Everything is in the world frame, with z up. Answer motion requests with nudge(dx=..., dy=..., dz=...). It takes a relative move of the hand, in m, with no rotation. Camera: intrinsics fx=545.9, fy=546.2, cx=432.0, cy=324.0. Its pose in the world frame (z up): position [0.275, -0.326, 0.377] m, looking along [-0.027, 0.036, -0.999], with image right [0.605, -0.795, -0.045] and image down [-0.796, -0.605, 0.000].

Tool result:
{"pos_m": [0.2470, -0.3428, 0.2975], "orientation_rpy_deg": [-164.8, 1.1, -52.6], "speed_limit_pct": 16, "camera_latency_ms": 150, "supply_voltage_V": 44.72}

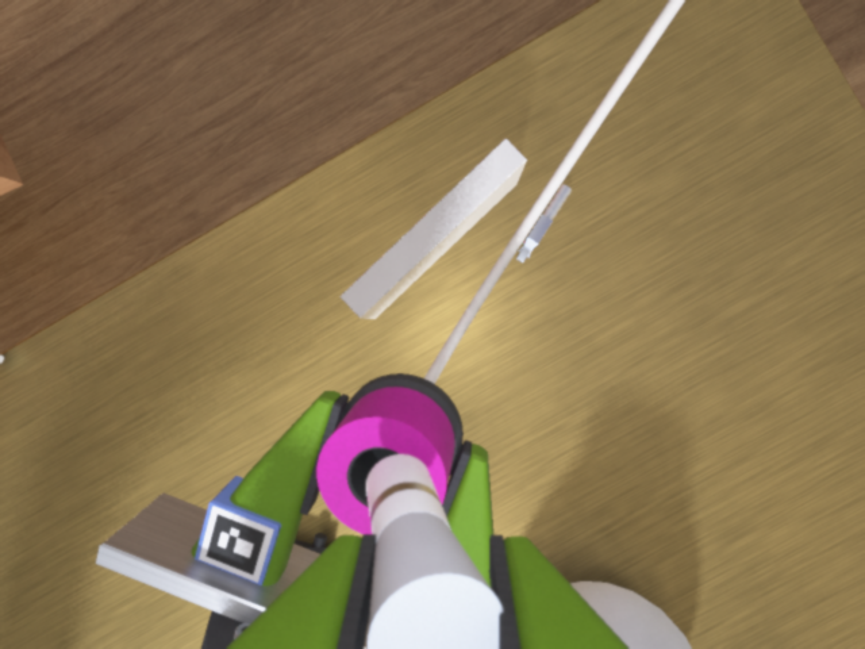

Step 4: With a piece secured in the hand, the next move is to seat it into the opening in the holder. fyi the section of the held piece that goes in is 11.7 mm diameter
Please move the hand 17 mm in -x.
nudge(dx=-0.0170, dy=0.0000, dz=0.0000)
